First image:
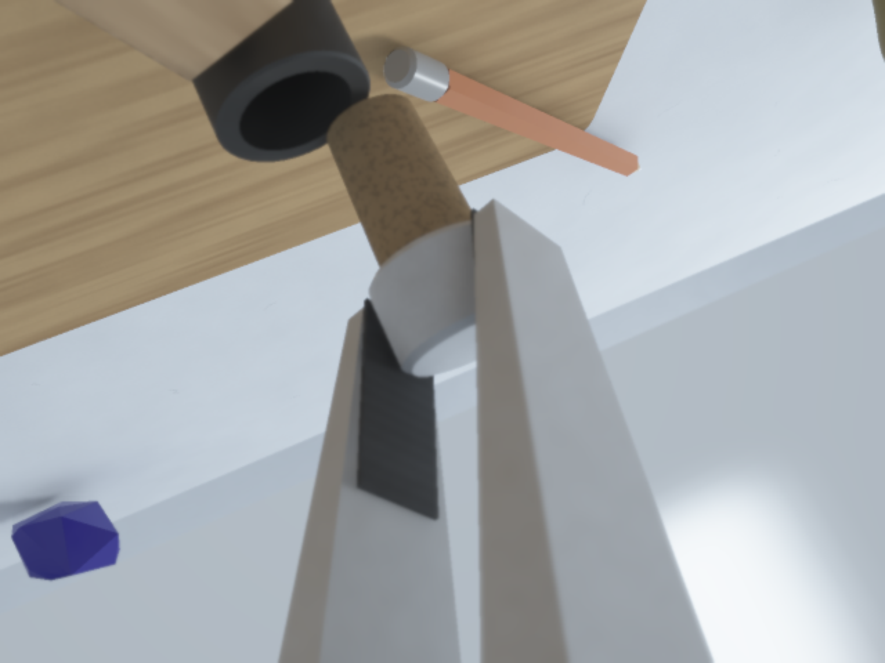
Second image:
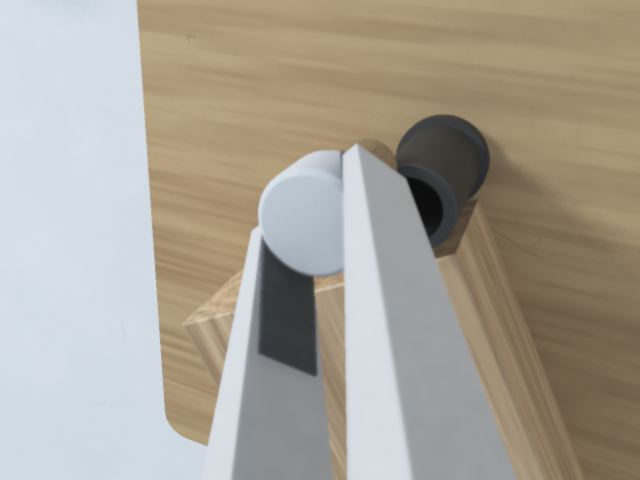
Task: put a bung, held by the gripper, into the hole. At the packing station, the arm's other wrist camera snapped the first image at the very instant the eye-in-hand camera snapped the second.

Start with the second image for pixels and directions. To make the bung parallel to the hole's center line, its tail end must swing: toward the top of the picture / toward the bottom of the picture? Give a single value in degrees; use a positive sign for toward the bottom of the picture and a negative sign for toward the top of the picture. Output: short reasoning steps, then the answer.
Leading end at [368, 167]
30 mm back along its center line: [319, 215]
If it were straight, that would be at [317, 217]
The difference has a component of 1.8 px toward the top of the picture
At about 5.18 px/mm, that's 1.8 / 5.18 = 0.3 mm
Its tail end leans asin(0.3 / 30) = 1° that way, so its leading end points toward the bottom of the picture
Answer: 1
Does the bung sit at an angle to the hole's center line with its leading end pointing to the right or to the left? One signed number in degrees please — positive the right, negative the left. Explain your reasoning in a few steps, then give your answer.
Leading end at [368, 167]
30 mm back along its center line: [319, 215]
If it were straight, that would be at [317, 217]
The difference has a component of 2.2 px to the right
At about 5.31 px/mm, that's 2.2 / 5.31 = 0.4 mm
Its tail end leans asin(0.4 / 30) = 1° that way, so its leading end points to the left
Answer: -1
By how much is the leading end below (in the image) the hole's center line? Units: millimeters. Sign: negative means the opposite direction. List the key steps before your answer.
Leading end at [368, 167], hole at [408, 209]
Gap along the axis ≈ 0.3 mm
Pushed straight in, it lands at [368, 166]
Its miss has a component of 37.2 px toward the top of the picture
Scale that way ≈ 4.26 px/mm
Offset = 37.2 / 4.26 = 8.7 mm
Answer: -8.7
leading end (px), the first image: [370, 125]
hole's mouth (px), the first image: [296, 112]
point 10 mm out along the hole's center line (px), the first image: [326, 175]
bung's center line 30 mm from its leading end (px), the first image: [460, 310]
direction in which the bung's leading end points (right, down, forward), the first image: [-0.41, -0.87, 0.27]
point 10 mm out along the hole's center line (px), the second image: [397, 227]
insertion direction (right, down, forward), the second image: [0.37, -0.40, 0.84]
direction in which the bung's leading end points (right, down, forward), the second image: [0.36, -0.39, 0.85]
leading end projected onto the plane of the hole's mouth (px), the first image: [369, 123]
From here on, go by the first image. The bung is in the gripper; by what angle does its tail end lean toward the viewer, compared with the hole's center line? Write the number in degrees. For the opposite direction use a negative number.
-1
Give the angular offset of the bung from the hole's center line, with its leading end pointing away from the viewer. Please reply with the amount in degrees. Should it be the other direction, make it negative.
-1
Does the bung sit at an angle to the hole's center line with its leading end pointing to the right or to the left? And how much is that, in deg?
right, 1°
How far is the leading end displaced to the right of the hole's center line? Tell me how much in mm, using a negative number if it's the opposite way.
8.2
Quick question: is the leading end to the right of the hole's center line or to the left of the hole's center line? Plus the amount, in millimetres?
right, 8.2 mm
